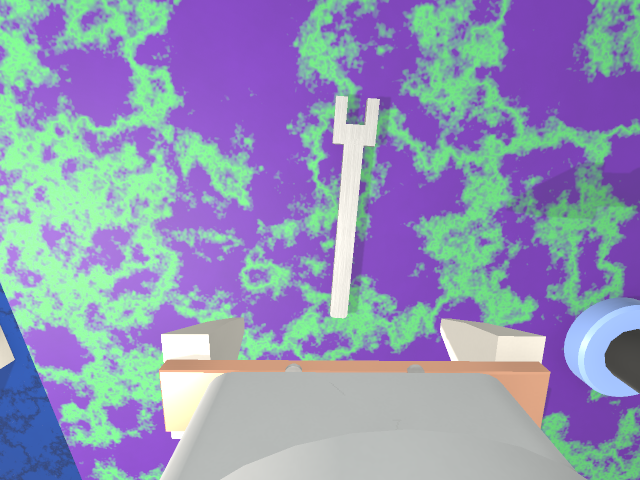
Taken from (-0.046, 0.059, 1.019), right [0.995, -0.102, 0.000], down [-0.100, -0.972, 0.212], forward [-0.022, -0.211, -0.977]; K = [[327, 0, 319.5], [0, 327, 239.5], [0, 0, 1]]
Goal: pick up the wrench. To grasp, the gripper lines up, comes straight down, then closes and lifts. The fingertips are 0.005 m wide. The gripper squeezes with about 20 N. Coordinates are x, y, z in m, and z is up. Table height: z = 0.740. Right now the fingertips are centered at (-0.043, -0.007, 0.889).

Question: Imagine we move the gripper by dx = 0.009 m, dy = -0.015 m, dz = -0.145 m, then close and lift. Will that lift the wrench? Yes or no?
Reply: Yes
